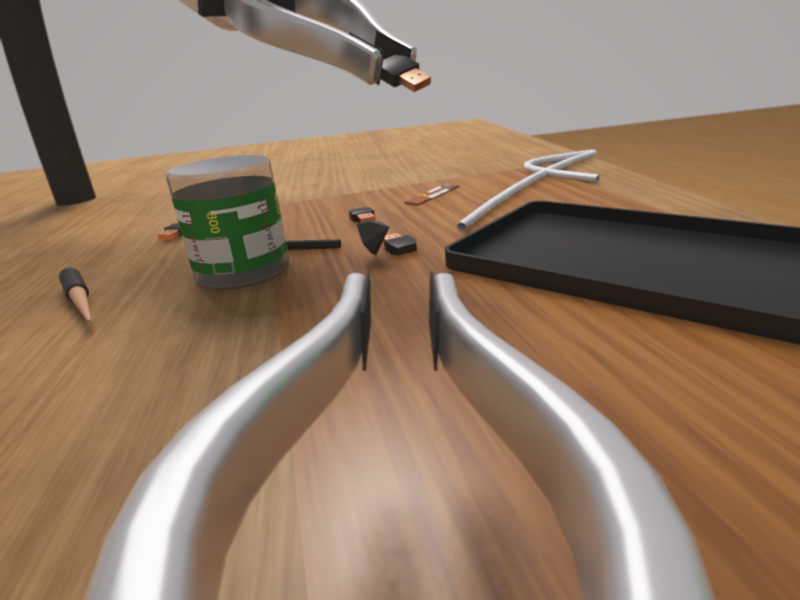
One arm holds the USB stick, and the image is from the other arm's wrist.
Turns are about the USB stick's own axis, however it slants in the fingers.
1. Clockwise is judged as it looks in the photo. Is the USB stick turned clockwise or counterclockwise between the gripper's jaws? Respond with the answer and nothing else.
counterclockwise

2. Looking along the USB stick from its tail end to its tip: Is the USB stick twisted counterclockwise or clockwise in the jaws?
clockwise

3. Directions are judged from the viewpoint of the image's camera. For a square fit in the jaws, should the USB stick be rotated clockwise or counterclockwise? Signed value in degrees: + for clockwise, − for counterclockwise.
+14

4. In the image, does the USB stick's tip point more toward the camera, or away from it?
toward
